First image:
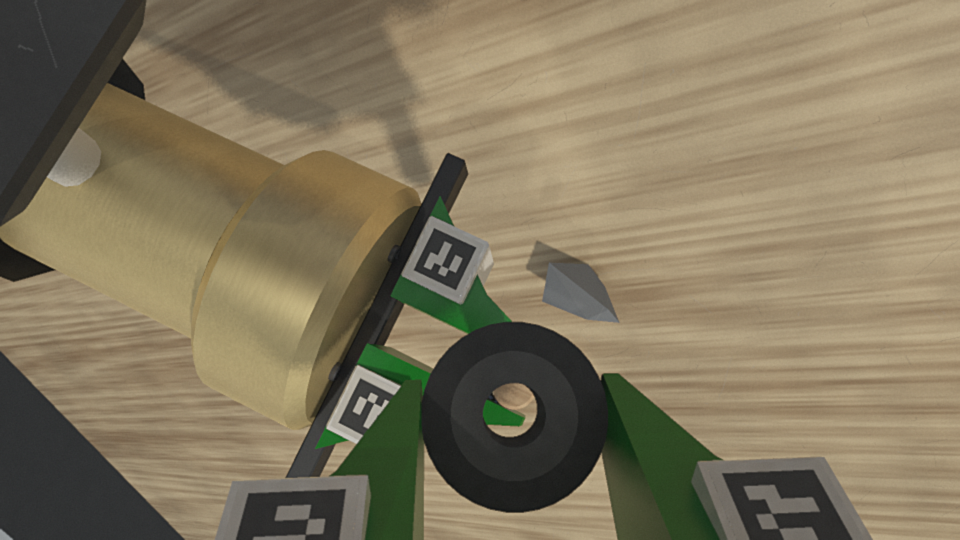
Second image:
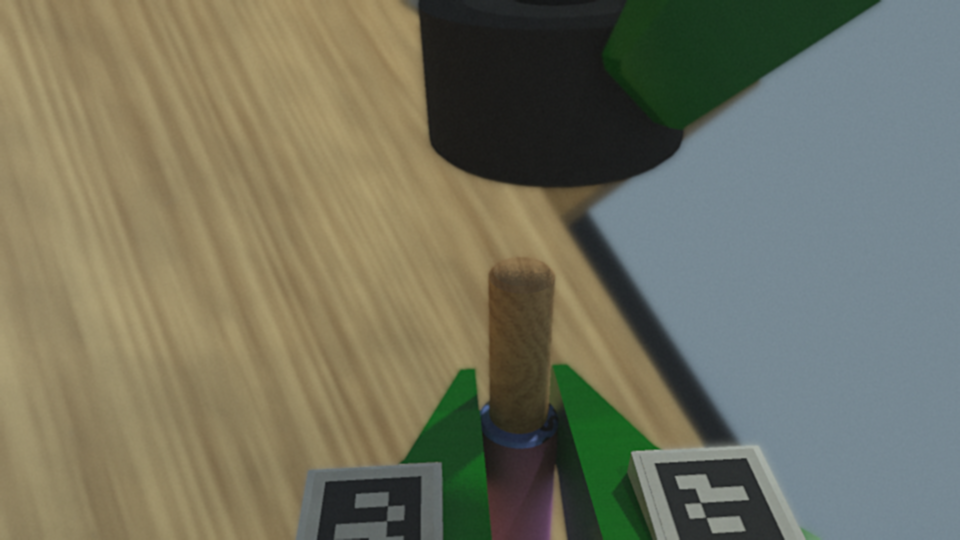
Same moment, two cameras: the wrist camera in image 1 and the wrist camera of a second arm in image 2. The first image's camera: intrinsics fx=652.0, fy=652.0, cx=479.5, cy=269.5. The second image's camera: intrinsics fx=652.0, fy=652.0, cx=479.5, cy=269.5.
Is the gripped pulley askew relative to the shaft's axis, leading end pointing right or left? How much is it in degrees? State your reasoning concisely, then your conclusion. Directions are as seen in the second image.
Leading end at (553, 136)
10 mm back along its center line: (555, 54)
If it were straight, that would be at (557, 54)
The difference has a component of 1.7 px left
At about 8.61 px/mm, that's 1.7 / 8.61 = 0.2 mm
Its rear end leans asin(0.2 / 10) = 1° that way, so its leading end points right
Final answer: Right, 1°
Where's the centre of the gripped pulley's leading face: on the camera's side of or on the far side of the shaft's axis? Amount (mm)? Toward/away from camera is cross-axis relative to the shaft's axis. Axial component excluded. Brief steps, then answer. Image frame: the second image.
Leading end at (553, 136), shaft at (521, 270)
Gap along the axis ≈ 20.3 mm
Pushed straight on, it lands at (546, 274)
Its miss has a component of 3.1 px towards the camera
Scale that way ≈ 3.66 px/mm
Offset = 3.1 / 3.66 = 0.8 mm
Final answer: Camera's side, 0.8 mm
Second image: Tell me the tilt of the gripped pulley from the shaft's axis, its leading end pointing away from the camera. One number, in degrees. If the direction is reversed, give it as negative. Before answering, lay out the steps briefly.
If it were straight, the gripped pulley would be seen about 71° from end-on
It's seen about 68° from end-on
Its rear end leans 71 - 68 = 3° towards the camera, so its leading end points away from the camera
Final answer: 3
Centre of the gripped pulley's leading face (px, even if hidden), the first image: (509, 408)
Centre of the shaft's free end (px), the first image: (514, 387)
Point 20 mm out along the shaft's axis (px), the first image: (523, 395)
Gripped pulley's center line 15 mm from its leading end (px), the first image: (513, 414)
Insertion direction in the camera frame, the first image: [-0.03, 0.11, 0.99]
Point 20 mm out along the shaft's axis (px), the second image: (525, 135)
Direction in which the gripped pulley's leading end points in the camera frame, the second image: [0.04, 0.84, 0.55]
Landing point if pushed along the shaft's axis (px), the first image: (502, 398)
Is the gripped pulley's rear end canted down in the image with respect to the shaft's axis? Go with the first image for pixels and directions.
No
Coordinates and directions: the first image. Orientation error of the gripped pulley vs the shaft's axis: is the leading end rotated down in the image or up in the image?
Down
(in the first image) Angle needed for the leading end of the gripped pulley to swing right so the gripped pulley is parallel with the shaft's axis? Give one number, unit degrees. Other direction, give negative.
-1
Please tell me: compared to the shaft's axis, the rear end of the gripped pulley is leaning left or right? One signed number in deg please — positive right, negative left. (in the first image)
-1
